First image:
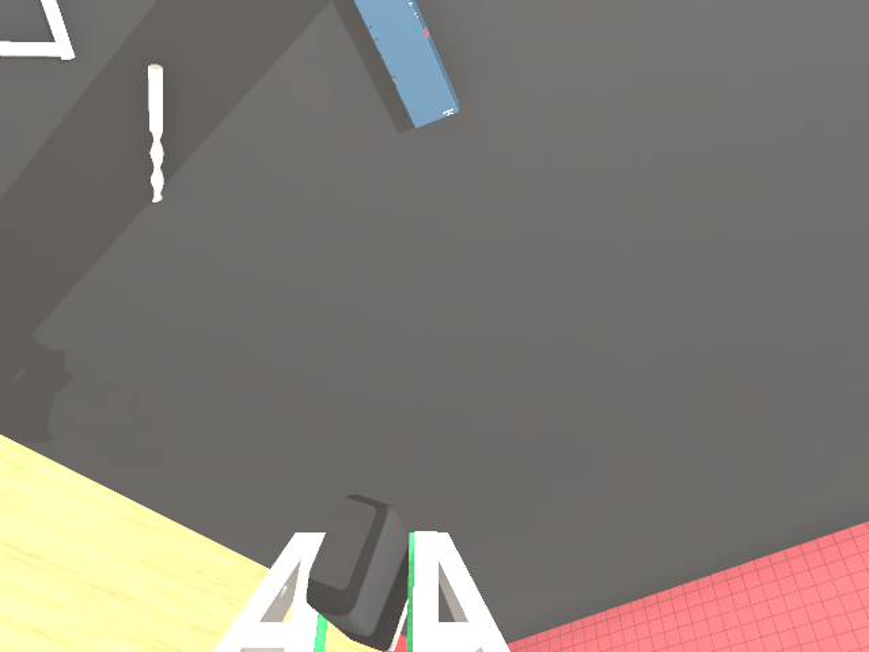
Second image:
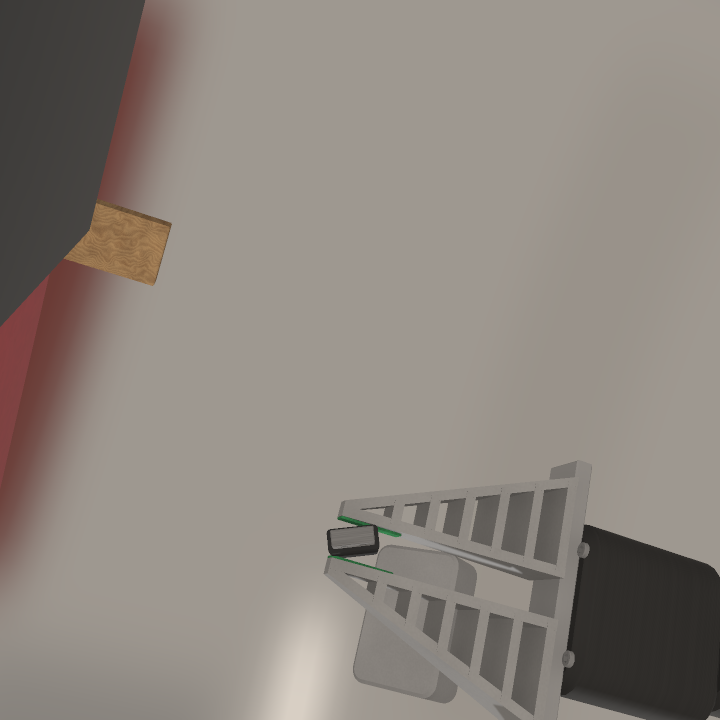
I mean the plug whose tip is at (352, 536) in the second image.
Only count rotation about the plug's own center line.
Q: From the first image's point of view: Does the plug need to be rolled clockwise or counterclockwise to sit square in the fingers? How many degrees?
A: Counterclockwise, 20 degrees

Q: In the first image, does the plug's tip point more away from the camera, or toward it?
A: Away

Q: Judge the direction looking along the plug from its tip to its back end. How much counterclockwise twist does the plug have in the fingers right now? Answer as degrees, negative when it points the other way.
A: 20
